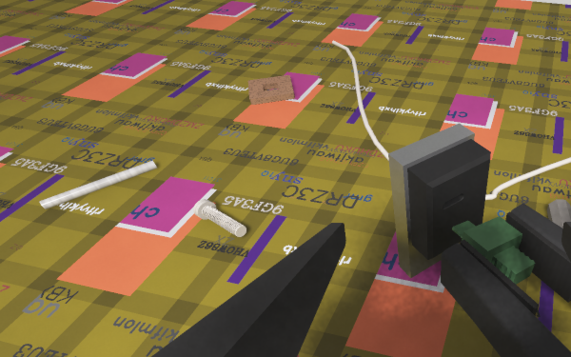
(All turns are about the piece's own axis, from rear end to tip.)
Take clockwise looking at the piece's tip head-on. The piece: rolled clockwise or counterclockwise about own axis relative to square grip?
counterclockwise
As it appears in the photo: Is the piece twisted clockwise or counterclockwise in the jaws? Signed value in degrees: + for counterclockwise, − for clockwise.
-11.2
